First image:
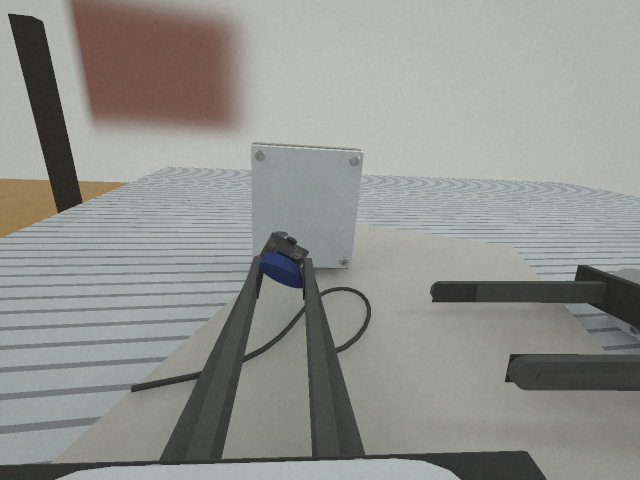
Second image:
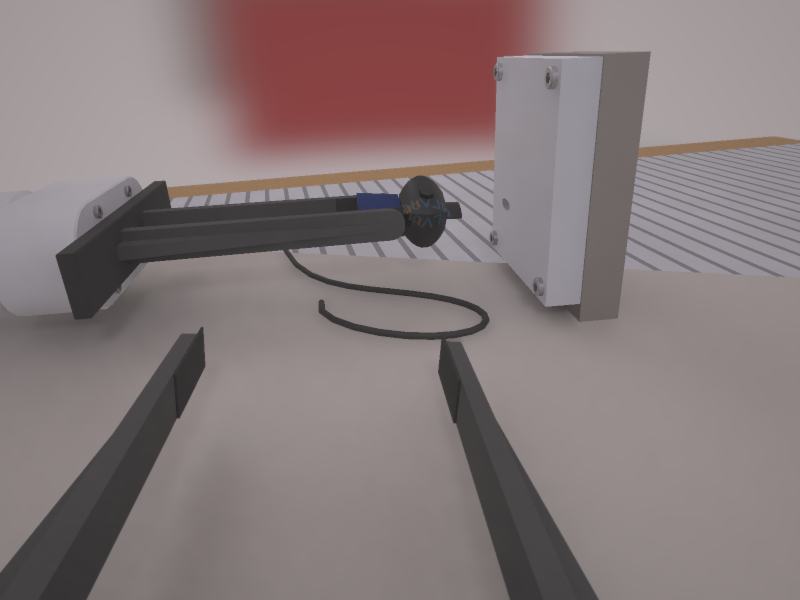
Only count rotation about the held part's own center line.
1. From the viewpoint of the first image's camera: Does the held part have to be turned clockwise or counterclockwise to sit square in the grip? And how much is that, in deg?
Counterclockwise, 27°
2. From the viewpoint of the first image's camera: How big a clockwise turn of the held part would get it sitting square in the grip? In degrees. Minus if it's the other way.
-27
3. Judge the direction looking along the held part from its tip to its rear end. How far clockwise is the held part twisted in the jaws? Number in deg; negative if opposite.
-27
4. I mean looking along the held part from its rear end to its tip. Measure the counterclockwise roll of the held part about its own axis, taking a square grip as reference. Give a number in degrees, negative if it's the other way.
-27
